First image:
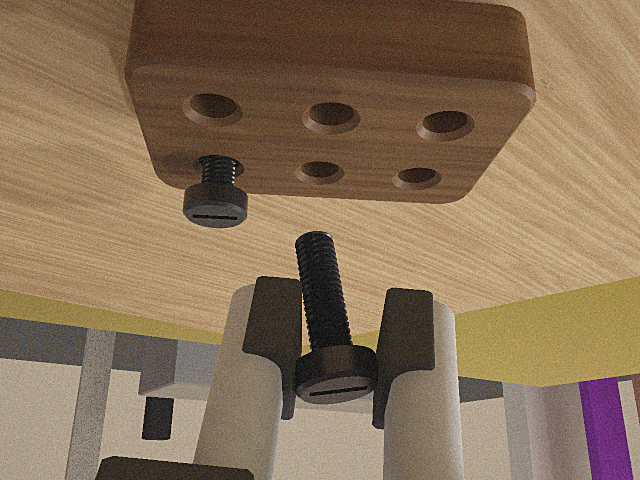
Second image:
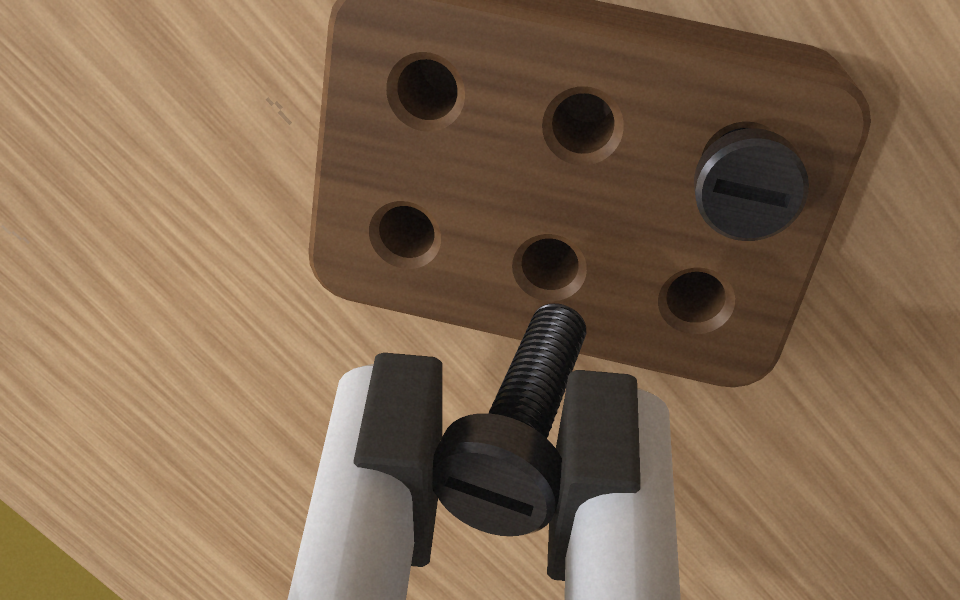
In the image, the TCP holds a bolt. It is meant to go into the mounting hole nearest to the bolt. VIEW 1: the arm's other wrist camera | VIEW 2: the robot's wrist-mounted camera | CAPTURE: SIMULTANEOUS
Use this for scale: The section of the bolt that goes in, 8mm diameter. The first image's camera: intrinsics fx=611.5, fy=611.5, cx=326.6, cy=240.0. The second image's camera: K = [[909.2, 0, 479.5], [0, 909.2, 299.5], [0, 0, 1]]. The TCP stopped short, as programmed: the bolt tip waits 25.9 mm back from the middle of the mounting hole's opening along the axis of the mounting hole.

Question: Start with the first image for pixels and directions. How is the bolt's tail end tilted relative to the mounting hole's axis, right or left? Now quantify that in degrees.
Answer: 9° right
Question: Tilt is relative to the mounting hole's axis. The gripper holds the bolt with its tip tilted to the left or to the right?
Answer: The tip is tilted to the left.
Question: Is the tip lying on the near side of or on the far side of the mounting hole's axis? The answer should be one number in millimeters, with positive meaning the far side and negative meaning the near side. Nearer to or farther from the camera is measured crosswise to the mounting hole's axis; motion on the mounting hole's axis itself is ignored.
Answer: 4.4
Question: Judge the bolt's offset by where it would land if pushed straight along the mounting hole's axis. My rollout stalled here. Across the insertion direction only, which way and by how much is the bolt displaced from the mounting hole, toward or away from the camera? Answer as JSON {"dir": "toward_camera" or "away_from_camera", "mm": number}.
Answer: {"dir": "away_from_camera", "mm": 4.4}
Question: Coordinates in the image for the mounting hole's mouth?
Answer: (331, 119)
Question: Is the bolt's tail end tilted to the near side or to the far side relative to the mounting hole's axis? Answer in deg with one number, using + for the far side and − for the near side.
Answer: -11
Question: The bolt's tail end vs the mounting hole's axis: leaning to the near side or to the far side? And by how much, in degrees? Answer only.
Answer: 11° to the near side
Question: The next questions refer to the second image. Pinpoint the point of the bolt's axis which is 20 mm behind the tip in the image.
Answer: (517, 425)
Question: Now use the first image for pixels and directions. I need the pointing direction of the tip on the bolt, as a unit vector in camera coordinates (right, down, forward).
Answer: [-0.15, -0.84, 0.53]
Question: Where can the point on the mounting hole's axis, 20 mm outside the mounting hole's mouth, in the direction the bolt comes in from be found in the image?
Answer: (330, 205)
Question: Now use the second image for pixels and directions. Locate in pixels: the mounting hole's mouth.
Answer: (549, 268)
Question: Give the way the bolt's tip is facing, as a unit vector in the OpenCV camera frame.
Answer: [0.32, -0.59, 0.74]
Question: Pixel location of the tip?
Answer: (559, 324)
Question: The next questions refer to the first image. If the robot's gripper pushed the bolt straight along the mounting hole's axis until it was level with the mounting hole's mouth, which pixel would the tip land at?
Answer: (315, 130)
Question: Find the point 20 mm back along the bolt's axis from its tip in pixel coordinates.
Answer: (328, 331)
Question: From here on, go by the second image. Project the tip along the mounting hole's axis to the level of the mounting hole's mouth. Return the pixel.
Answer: (572, 246)
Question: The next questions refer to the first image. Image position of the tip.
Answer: (313, 240)
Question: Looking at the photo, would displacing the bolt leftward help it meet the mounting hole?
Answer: No
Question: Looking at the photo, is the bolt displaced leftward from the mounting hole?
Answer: Yes
